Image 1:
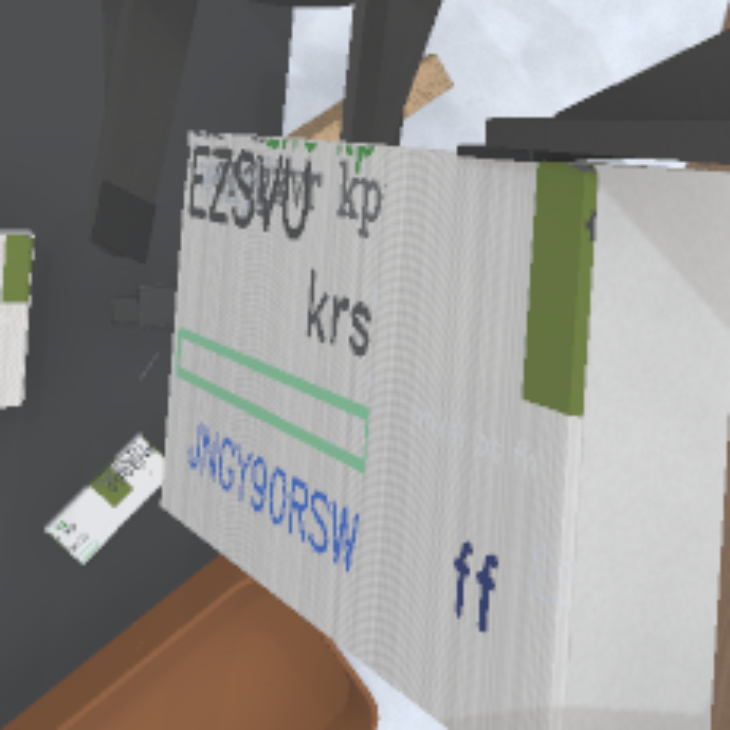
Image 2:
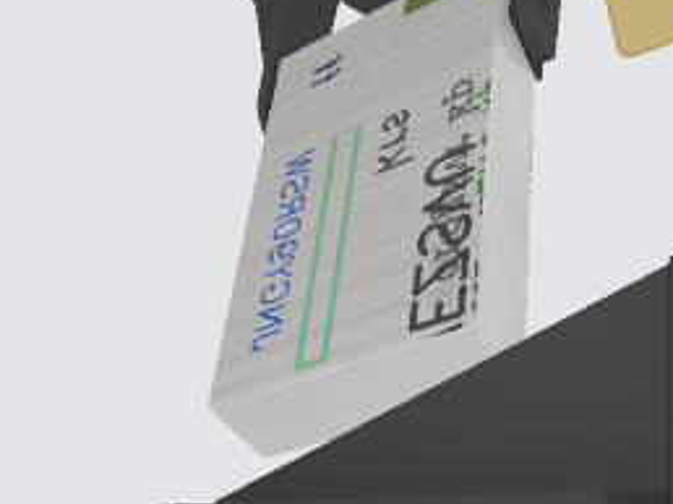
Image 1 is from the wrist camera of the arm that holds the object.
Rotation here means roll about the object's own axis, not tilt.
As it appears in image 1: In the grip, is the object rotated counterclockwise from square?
no

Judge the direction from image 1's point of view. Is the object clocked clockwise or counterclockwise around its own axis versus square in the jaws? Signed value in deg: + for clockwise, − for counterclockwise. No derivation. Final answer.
4.4
